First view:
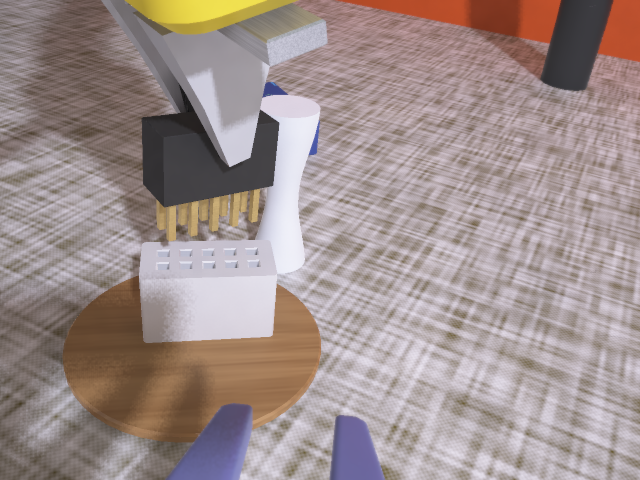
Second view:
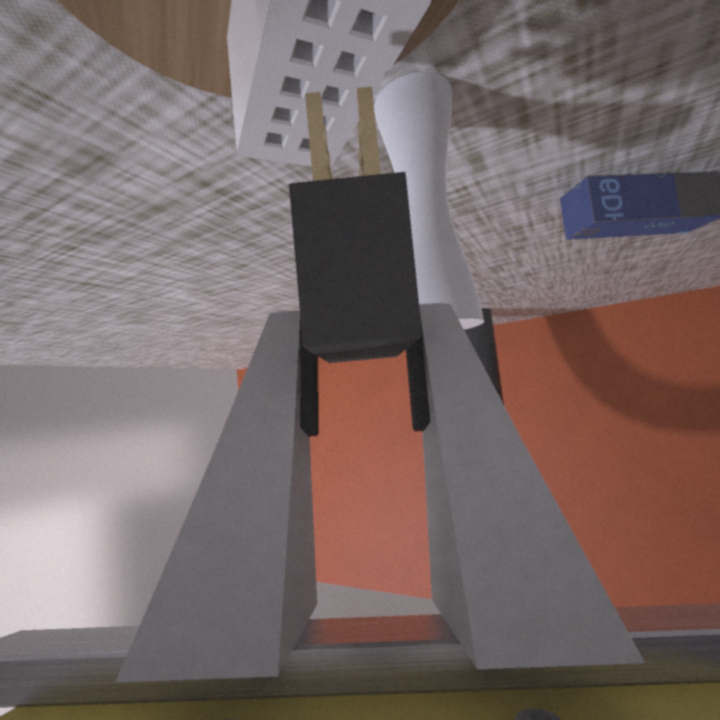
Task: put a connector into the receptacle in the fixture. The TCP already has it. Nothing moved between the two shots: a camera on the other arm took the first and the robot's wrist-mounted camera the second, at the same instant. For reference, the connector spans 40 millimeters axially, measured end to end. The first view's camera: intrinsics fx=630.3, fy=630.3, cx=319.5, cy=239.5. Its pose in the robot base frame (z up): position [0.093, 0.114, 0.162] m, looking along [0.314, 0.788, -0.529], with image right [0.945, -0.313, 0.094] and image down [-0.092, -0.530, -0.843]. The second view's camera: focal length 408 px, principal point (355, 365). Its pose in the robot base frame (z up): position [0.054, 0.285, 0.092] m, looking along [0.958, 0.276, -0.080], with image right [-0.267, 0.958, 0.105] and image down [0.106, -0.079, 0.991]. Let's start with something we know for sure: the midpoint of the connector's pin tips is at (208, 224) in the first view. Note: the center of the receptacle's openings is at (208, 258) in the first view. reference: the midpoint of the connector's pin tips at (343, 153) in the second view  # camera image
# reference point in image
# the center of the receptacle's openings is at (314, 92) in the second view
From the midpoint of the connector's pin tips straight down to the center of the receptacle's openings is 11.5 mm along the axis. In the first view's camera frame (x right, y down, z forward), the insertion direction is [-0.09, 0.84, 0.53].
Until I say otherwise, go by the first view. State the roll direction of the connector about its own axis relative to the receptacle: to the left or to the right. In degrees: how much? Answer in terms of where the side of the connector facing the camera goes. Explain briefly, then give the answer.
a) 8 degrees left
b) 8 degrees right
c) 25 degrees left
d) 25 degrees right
Across its leading end, its midline runs from (162, 234) to (250, 214)
Matched to the receptacle, that would run from (158, 223) to (256, 224)
So it's rolled about 25° to the right
Answer: d

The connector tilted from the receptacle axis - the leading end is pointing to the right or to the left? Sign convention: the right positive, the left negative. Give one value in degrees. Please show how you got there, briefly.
Leading end at (208, 224)
30 mm back along its center line: (211, 146)
If it were straight, that would be at (208, 146)
The difference has a component of 3.1 px to the right
At about 3.05 px/mm, that's 3.1 / 3.05 = 1.0 mm
Its back end leans asin(1.0 / 30) = 2° that way, so its leading end points to the left
Answer: -2

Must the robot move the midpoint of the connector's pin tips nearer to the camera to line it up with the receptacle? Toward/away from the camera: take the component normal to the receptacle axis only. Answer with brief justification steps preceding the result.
The first view: leading end at (208, 224), receptacle at (208, 258)
The second view: leading end at (343, 153), receptacle at (314, 92)
Let g be the gap along the axis, d the offset away from the first view's camera, and s the offset to the right in the first view
s ≈ -0.1 mm
In the first view it looks 12.3 mm out along the axis: 0.83 g + 0.56 d = 12.3
In the second view it looks 4.5 mm across the axis (right is positive): 0.91 d - 0.41 s = 4.5
Solving: g = 11.5 mm, d = 4.9 mm
Answer: yes
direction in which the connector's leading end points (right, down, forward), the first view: [-0.13, 0.84, 0.52]
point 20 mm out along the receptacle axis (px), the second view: (324, 191)
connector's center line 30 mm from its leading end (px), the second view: (358, 304)
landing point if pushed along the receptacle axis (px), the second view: (337, 97)
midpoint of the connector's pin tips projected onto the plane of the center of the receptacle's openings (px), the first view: (208, 250)

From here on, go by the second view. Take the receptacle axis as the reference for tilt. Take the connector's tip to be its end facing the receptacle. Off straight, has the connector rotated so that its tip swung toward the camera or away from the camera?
Toward the camera
